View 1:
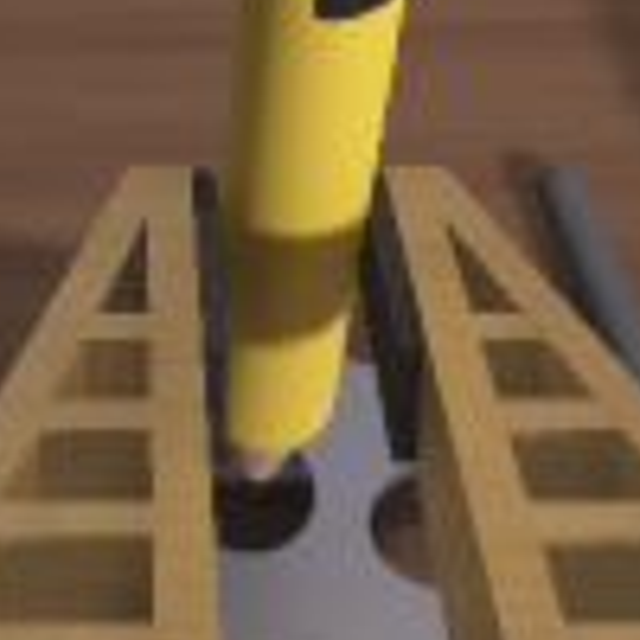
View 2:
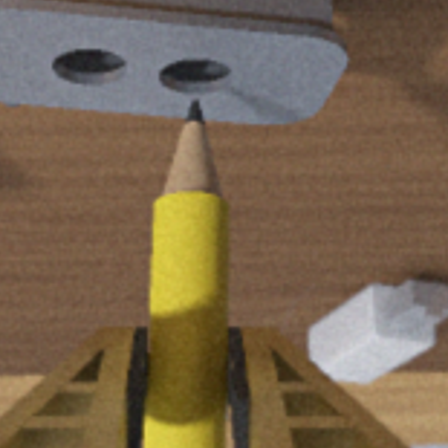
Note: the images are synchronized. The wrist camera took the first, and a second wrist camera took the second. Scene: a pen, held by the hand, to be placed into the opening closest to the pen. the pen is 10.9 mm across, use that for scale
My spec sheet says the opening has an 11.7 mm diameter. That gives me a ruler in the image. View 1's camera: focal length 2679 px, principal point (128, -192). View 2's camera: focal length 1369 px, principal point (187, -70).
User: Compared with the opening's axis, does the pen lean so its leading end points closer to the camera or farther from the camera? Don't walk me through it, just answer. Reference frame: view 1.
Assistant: closer

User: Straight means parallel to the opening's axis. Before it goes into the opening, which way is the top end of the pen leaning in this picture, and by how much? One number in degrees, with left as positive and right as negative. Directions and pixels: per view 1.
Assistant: -2°

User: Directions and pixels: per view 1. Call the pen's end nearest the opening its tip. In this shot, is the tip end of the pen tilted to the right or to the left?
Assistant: It's tilted to the left.

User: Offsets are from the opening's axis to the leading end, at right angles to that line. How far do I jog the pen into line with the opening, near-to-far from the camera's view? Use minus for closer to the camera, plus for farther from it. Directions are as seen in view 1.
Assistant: +2 mm

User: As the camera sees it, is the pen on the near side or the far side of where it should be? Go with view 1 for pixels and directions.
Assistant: the near side
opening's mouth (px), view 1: (249, 491)
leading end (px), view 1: (254, 486)
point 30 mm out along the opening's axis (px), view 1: (263, 323)
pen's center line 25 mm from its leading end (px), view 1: (274, 337)
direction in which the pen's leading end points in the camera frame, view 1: [-0.03, 0.66, 0.75]
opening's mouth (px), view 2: (196, 76)
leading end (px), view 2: (195, 101)
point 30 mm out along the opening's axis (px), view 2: (197, 264)
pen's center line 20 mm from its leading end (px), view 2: (191, 228)
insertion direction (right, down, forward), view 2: [0.00, -0.83, 0.56]
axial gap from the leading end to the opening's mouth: 5 mm
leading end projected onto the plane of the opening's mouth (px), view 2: (195, 70)
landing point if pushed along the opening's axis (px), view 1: (252, 512)
